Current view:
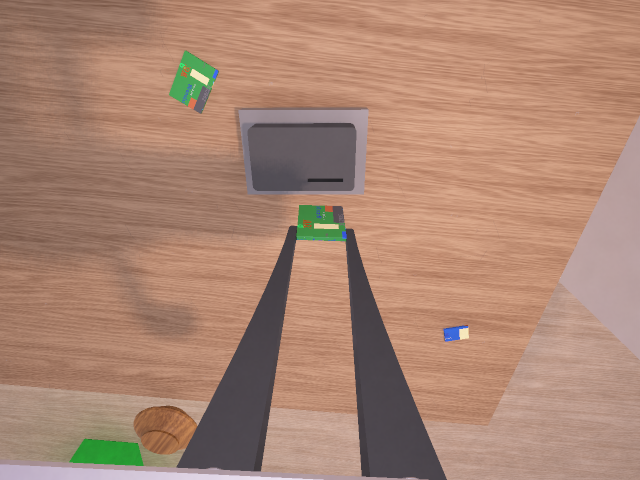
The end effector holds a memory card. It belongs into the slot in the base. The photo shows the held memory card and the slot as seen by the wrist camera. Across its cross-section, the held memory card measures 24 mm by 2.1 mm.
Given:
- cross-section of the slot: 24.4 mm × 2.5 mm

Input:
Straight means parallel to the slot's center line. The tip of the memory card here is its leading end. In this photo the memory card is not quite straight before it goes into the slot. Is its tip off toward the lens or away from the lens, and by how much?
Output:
Toward the lens, 6°
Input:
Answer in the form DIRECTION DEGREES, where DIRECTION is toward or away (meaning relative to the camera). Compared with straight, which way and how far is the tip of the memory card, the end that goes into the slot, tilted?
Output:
toward 6
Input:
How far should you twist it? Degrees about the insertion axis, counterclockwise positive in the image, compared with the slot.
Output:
+3
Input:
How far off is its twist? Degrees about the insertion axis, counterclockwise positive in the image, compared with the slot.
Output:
-3
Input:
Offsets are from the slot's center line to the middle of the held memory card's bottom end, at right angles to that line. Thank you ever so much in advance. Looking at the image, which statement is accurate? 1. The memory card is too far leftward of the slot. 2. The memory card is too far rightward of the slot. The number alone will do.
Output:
1
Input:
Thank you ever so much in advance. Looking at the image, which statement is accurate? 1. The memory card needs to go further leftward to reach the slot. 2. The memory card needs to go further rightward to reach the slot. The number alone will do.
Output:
2
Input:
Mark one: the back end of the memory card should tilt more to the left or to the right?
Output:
left
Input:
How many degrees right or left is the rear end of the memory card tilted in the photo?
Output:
3° right.
